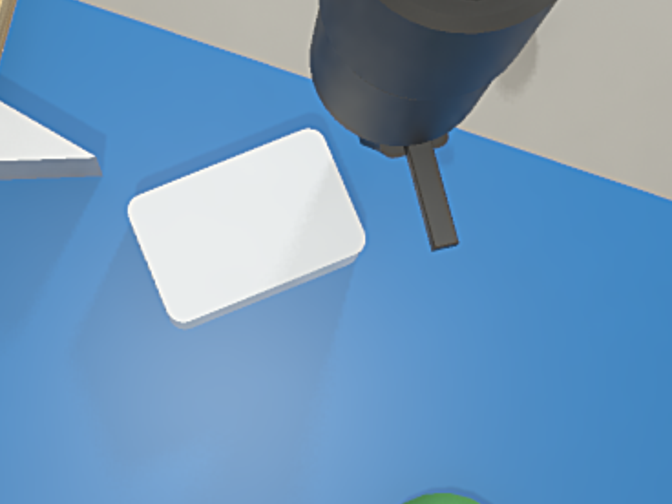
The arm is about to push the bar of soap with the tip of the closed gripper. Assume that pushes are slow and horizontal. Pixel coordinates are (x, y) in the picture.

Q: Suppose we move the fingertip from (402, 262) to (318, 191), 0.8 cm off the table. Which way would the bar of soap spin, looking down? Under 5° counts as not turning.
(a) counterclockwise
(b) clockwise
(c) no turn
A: a
